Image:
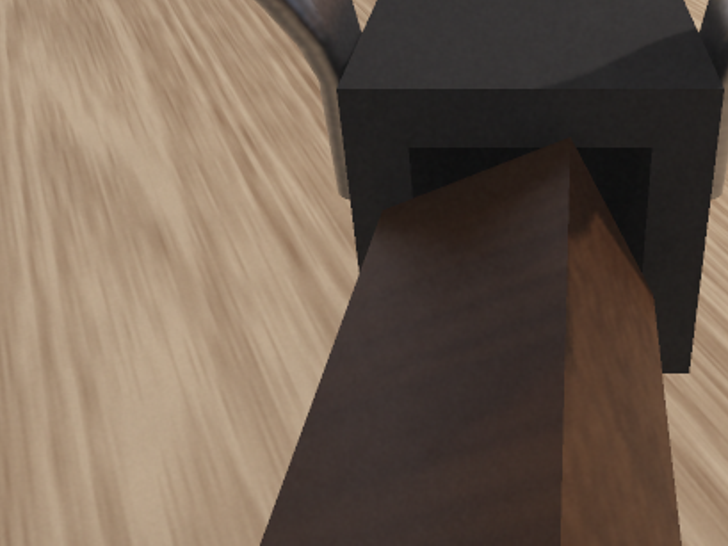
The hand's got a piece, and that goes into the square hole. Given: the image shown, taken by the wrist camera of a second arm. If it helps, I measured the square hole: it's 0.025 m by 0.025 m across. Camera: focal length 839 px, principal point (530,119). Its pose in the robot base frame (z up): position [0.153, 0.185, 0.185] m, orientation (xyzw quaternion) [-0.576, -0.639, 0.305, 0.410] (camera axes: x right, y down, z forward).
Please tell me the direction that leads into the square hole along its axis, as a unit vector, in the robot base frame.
[-1.00, 0.00, -0.01]

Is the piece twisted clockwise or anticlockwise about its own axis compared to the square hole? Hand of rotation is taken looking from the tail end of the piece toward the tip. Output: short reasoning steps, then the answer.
Across its tip, its midline runs from (432,284) to (613,219)
Matched to the square hole, that would run from (419,249) to (622,256)
So it's rolled about 26° anticlockwise
So: anticlockwise

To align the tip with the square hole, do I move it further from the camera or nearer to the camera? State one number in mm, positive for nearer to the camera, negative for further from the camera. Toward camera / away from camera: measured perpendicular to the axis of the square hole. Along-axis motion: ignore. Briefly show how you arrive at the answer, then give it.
Tip at (520,253), square hole at (530,245)
Gap along the axis ≈ 1.3 mm
Pushed straight in, it lands at (520,245)
Its miss has a component of 0.3 px further from the camera
Scale that way ≈ 7.33 px/mm
Offset = 0.3 / 7.33 = 0.0 mm
So: 0.0

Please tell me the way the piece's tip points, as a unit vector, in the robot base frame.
[-1.00, 0.05, 0.00]

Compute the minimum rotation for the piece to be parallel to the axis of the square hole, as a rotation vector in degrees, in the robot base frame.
[0, 0, 3]

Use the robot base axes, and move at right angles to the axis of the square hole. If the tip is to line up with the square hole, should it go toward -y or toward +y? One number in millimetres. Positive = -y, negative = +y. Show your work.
Move to the right ≈ 1.1 mm, along [0.00, 0.99, 0.16]
Move further from the camera ≈ 0.0 mm, along [0.01, 0.16, -0.99]
y: 1.1 × 0.99 + 0.0 × 0.16 = 1.1 mm
So: -1.1

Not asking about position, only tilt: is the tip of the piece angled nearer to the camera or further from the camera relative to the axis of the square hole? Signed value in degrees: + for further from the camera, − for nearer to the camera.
0

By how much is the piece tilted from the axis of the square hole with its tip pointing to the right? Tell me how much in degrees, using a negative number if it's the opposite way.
3

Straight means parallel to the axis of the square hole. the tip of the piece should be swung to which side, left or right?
left
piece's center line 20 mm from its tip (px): (505,393)
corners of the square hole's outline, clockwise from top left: (408,147), (652,147), (637,331), (423,331)
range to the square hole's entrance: 9.3 cm
